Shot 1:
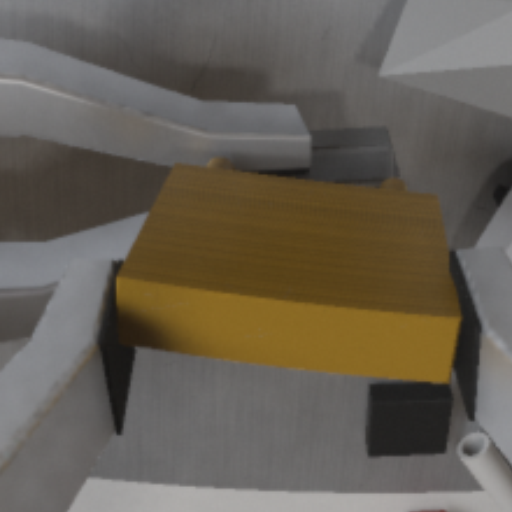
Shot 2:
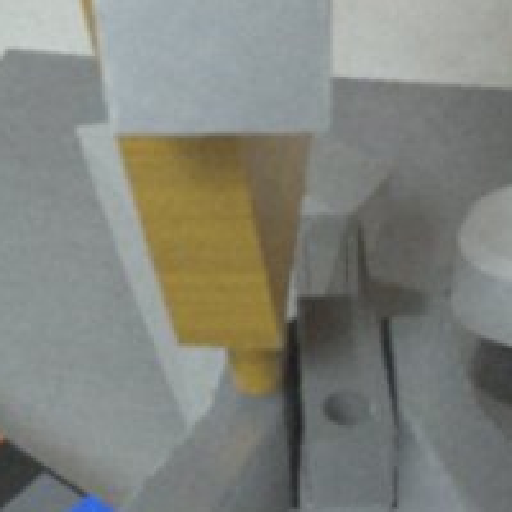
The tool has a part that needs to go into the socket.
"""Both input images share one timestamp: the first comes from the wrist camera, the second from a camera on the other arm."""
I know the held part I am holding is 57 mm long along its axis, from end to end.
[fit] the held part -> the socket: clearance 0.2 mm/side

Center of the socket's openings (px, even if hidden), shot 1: (293, 205)
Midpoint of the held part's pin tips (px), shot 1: (307, 179)
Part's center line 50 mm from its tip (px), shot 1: (288, 309)
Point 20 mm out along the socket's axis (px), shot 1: (296, 260)
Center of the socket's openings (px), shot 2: (336, 313)
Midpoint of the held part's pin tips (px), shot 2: (274, 278)
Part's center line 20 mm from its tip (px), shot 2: (249, 155)
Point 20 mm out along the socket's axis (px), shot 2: (336, 183)
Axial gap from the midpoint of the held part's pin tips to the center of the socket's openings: 4 mm
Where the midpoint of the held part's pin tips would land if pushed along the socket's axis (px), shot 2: (275, 300)
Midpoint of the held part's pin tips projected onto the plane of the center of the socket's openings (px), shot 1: (306, 170)
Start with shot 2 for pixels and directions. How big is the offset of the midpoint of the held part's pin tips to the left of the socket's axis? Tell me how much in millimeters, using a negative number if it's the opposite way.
8
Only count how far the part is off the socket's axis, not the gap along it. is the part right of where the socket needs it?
no
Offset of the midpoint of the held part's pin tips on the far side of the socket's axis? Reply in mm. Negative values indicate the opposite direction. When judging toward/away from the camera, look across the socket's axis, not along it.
3
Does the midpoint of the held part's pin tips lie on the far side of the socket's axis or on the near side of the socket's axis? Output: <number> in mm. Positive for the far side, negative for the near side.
3
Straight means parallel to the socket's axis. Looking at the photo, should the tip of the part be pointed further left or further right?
It should be pointed further left.
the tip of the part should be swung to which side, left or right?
left
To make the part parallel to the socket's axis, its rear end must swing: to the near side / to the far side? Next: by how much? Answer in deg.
Far side, 5°
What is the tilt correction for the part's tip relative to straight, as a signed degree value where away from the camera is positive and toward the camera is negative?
-5°
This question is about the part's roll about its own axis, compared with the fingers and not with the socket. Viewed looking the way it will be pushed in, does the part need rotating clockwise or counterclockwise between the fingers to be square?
counterclockwise
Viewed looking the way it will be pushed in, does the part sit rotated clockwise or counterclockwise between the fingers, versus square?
clockwise
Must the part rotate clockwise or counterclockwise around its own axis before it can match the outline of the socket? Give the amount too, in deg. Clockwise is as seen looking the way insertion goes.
Counterclockwise, 9°
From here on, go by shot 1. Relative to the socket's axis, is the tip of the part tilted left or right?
Right
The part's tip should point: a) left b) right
a
